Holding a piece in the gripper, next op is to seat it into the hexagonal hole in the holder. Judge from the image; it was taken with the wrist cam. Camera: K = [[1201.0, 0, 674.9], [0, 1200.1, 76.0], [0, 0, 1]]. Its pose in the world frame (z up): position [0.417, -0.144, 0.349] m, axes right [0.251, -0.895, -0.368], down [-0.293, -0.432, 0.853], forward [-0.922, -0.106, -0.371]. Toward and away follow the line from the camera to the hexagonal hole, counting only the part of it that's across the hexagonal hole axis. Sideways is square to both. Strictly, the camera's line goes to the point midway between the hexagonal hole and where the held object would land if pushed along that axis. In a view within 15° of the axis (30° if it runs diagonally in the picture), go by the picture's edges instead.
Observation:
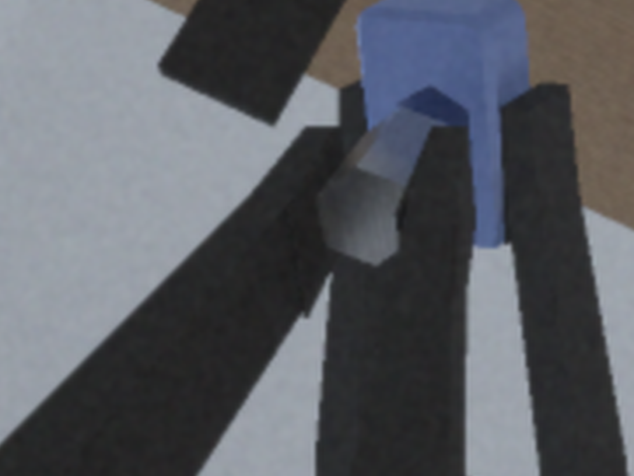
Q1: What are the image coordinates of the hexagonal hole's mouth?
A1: (434, 127)

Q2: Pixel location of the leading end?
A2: (409, 150)

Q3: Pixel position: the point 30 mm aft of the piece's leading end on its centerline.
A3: (368, 212)

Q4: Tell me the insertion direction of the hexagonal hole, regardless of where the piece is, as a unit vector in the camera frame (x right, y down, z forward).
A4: [0.31, -0.34, 0.89]

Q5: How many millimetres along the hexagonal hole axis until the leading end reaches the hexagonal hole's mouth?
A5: 12.1 mm

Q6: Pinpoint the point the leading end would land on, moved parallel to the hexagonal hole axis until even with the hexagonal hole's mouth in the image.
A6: (441, 125)

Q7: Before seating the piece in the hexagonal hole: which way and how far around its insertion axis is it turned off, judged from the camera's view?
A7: counterclockwise 6°

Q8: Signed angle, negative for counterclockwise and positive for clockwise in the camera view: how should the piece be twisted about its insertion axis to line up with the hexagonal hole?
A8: 6°

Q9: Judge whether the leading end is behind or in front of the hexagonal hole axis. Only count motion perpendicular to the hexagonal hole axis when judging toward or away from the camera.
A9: in front

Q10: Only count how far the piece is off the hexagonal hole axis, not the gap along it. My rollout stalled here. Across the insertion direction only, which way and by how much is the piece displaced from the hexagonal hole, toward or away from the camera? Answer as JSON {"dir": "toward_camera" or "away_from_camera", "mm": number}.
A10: {"dir": "toward_camera", "mm": 1.6}

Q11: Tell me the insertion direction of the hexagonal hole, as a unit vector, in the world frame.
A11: [-0.64, -0.23, -0.73]

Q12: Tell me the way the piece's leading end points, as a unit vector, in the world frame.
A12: [-0.80, 0.01, -0.60]

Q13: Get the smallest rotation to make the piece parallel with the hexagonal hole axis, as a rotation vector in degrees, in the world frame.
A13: [-8, -12, 11]

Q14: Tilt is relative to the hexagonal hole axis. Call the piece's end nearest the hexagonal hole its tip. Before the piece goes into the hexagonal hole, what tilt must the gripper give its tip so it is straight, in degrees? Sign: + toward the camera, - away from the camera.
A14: +17°

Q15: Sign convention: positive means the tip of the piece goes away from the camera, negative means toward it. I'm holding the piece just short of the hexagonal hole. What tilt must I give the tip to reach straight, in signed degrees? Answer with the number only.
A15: -17
